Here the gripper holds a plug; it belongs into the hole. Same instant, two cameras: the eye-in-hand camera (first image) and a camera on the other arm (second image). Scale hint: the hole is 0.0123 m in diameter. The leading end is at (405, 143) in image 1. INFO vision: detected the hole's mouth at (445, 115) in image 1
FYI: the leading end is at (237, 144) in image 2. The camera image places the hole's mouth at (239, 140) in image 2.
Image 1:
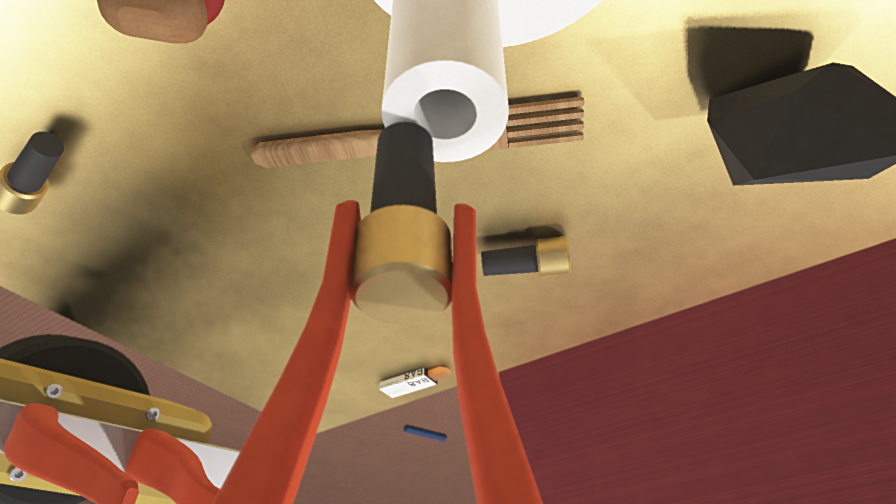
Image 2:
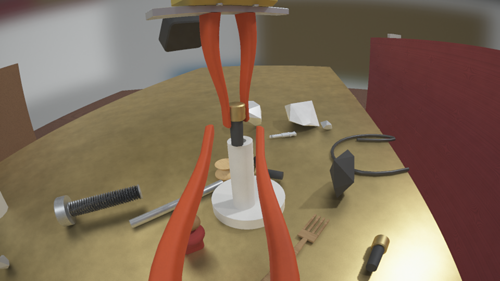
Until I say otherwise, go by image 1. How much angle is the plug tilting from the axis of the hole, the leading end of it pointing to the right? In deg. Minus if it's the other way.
-1

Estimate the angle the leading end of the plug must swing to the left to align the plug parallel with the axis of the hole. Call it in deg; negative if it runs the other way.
-1

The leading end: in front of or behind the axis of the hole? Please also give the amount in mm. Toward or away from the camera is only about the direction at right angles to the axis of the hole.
behind, 6.6 mm

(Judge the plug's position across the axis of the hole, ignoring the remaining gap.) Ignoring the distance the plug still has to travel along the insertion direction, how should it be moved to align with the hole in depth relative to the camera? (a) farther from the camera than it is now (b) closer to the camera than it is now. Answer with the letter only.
b

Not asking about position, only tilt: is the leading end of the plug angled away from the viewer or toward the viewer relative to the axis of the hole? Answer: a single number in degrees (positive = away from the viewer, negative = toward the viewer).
1
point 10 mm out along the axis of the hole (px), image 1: (445, 150)
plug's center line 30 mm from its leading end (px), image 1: (402, 261)
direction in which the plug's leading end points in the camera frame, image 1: [-0.03, -0.76, 0.65]
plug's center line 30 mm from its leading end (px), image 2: (235, 112)
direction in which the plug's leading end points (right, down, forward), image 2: [0.03, 0.92, 0.39]
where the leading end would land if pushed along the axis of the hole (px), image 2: (237, 145)
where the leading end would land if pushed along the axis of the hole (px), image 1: (405, 139)

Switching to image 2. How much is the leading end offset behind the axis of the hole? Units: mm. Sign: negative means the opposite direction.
-9.7

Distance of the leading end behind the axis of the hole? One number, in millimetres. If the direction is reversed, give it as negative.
-9.7

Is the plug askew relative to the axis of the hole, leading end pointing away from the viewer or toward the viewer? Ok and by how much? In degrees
toward, 1°
